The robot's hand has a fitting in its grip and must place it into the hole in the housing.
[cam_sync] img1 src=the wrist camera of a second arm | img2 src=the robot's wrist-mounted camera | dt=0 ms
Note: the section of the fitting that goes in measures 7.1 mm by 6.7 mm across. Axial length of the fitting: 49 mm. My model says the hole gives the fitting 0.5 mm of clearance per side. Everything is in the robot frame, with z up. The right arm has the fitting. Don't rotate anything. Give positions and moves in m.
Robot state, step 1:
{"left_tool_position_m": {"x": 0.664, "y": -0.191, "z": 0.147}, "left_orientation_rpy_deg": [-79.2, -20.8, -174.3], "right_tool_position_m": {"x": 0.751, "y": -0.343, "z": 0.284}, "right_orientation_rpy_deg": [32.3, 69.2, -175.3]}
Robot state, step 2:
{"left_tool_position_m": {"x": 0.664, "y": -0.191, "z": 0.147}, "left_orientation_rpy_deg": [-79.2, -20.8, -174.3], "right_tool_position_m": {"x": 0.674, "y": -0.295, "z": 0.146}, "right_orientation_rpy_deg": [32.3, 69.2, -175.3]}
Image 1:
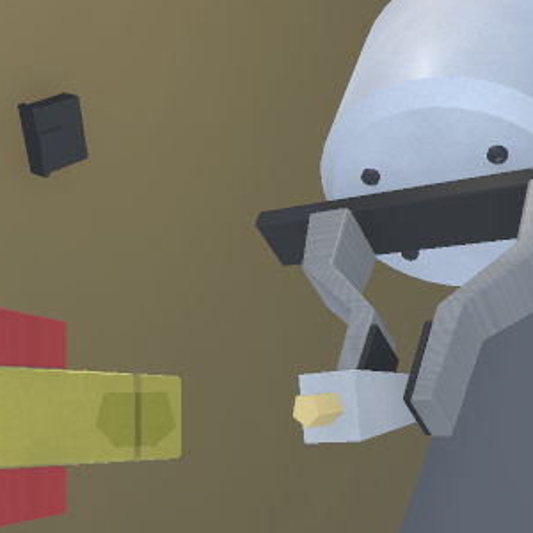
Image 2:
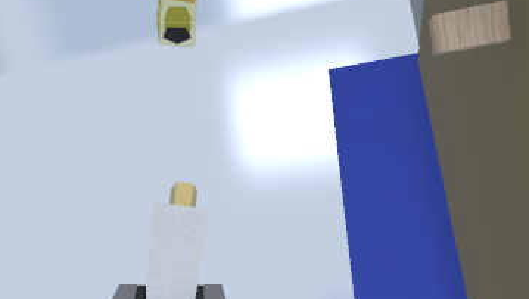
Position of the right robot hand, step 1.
{"x": 0.751, "y": -0.343, "z": 0.284}
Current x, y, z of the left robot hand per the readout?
{"x": 0.664, "y": -0.191, "z": 0.147}
